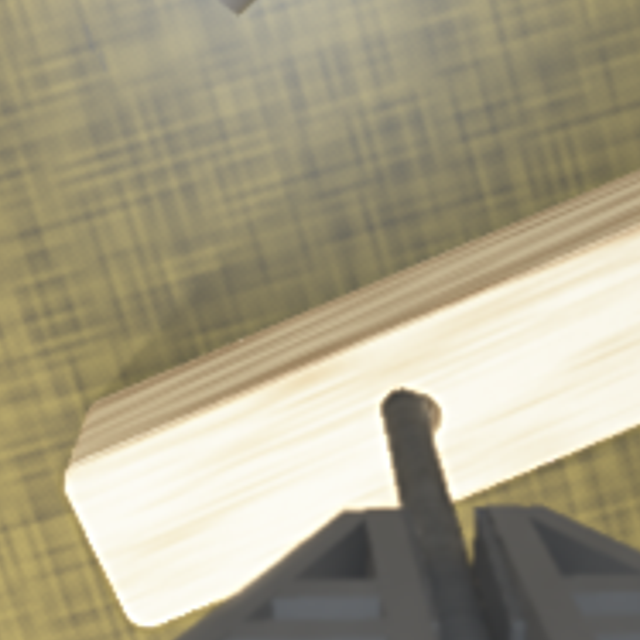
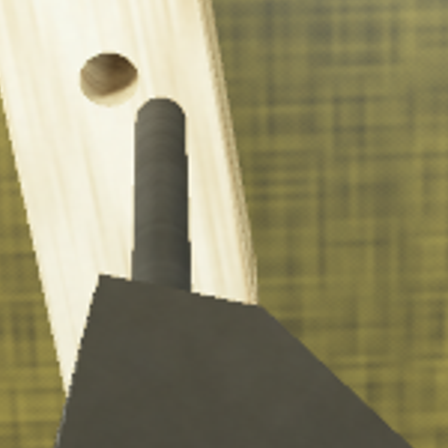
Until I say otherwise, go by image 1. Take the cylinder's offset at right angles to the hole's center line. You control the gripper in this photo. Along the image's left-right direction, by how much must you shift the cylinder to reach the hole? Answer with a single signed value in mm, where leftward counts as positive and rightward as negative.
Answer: -1 mm
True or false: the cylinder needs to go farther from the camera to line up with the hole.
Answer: True
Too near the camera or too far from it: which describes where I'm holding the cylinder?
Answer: Too near the camera.
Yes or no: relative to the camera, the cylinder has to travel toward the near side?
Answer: No
